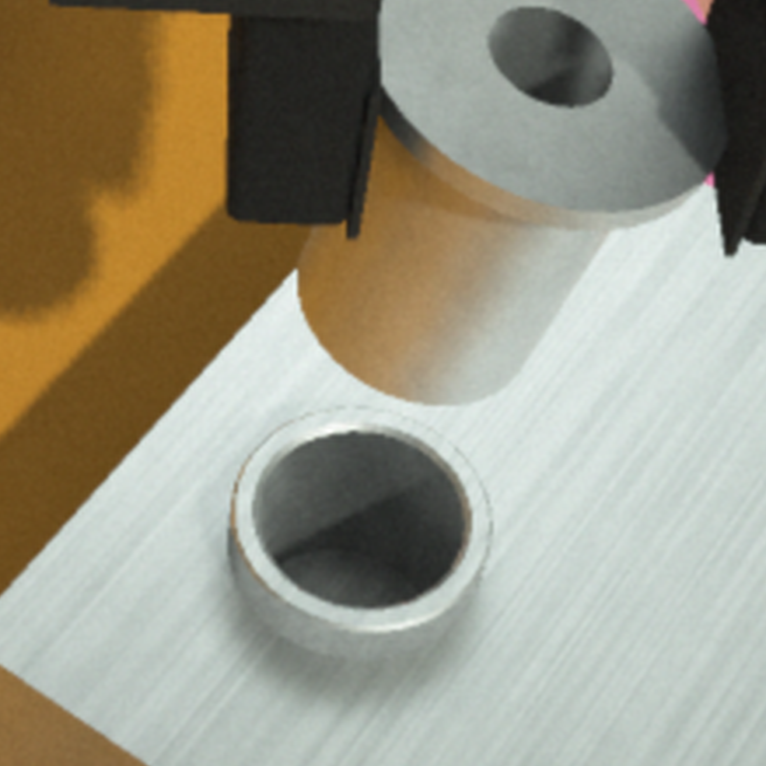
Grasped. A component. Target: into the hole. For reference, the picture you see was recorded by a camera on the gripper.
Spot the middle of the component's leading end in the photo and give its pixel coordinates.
(416, 301)

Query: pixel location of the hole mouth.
(362, 513)

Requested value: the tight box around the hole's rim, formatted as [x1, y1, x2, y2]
[259, 427, 465, 604]

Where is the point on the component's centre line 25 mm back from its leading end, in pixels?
(533, 88)

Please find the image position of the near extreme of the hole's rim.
(343, 601)

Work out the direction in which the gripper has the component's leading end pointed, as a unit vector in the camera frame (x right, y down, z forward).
[-0.26, 0.51, 0.82]

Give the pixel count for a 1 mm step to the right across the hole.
10.4

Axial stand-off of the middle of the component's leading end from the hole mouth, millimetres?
40.7 mm

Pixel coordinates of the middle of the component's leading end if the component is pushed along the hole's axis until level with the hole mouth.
(361, 560)

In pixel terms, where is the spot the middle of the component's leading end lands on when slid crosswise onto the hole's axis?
(416, 248)

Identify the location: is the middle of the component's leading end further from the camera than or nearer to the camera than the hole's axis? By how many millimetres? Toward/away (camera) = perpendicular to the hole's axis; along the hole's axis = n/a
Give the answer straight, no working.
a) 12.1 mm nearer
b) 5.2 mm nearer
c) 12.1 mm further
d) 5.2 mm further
b

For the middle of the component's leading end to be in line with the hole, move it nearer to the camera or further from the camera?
further

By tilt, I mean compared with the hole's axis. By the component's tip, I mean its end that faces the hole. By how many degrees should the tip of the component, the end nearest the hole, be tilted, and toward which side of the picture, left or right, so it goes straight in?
11.1° to the right
